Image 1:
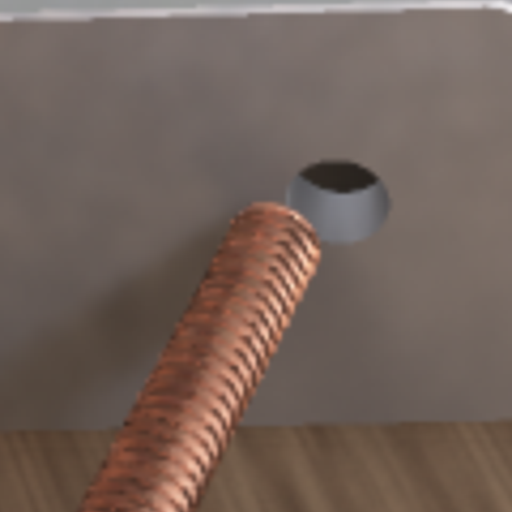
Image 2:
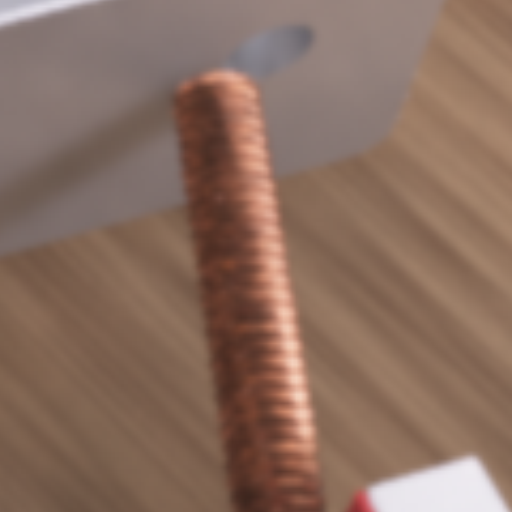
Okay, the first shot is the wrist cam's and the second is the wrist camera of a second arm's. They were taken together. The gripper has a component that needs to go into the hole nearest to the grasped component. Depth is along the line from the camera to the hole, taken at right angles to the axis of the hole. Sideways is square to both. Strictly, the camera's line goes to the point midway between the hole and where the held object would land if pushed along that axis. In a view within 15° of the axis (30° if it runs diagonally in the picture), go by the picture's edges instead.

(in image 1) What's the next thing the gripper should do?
Tilt the component's back end 15.7° to the right, pivoting on its tip. Move the component 4.7 mm to the right and 3.4 mm toward the viewer. Then push it straight in.
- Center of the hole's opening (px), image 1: (338, 202)
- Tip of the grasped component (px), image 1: (278, 238)
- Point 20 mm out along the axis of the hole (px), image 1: (327, 375)
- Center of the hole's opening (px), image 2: (268, 53)
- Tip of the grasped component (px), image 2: (215, 93)
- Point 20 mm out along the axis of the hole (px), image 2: (360, 243)
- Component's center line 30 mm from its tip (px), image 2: (261, 394)
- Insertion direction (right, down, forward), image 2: [-0.29, -0.81, 0.51]
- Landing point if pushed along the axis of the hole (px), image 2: (210, 83)
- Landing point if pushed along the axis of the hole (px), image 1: (279, 229)
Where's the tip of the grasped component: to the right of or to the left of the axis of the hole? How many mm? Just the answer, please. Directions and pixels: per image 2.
Left, 5.8 mm
